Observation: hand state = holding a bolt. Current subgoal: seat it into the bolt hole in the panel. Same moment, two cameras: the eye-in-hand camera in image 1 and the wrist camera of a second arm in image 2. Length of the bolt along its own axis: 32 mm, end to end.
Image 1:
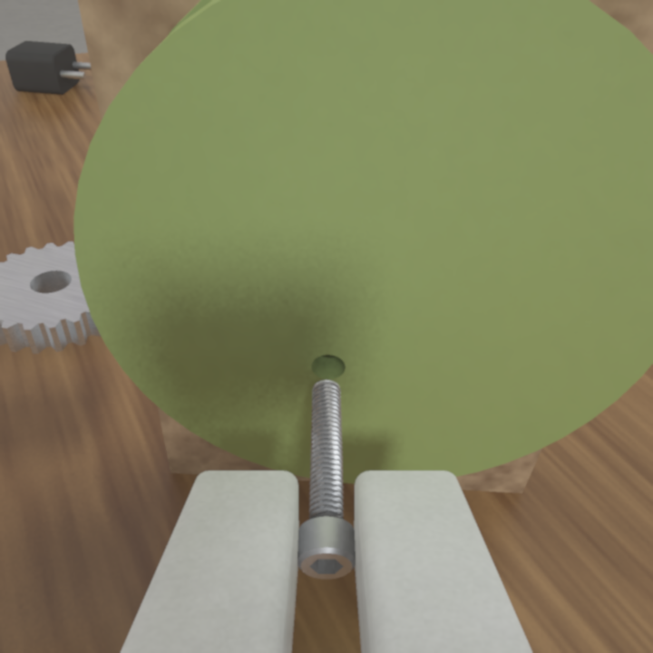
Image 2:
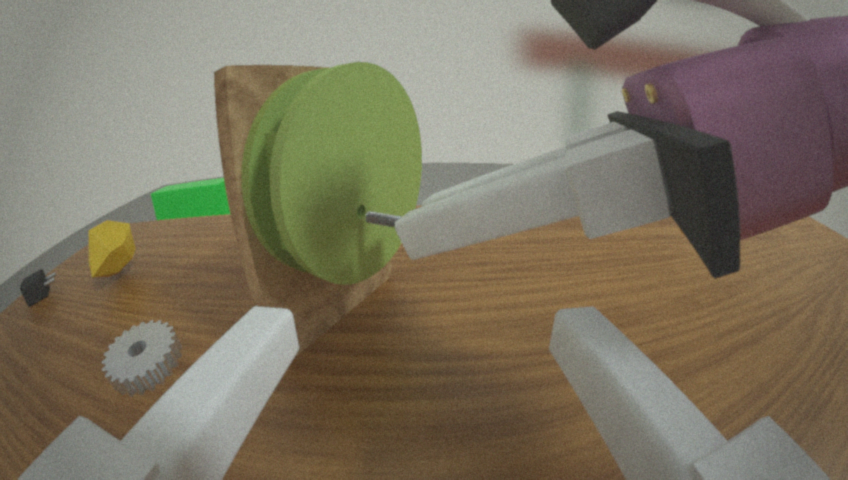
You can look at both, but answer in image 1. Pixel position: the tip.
(326, 388)
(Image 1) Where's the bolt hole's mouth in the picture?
(328, 367)
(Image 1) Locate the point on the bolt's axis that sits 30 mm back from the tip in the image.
(326, 550)
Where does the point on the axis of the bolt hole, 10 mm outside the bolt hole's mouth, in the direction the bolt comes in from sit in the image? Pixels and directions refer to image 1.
(326, 409)
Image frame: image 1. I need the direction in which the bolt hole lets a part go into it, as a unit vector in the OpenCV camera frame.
[0.03, -0.64, 0.77]
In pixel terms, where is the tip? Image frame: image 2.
(368, 217)
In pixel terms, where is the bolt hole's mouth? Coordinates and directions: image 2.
(361, 211)
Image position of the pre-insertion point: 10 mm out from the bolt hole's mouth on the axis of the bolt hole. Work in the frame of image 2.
(380, 215)
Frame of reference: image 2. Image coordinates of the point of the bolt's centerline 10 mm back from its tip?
(388, 220)
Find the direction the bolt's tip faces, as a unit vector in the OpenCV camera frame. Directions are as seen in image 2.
[-0.91, -0.17, 0.39]
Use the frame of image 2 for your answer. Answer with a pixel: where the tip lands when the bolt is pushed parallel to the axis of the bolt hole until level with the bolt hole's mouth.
(361, 215)
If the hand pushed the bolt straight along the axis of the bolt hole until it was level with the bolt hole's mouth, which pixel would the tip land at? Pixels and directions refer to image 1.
(327, 374)
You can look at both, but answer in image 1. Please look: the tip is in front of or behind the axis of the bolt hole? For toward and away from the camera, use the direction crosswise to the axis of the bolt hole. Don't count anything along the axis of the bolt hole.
behind
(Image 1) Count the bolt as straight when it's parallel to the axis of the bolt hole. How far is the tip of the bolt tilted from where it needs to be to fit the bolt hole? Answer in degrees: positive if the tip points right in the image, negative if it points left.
-2°
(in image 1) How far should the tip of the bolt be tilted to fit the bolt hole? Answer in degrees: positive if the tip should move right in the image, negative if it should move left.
+2°
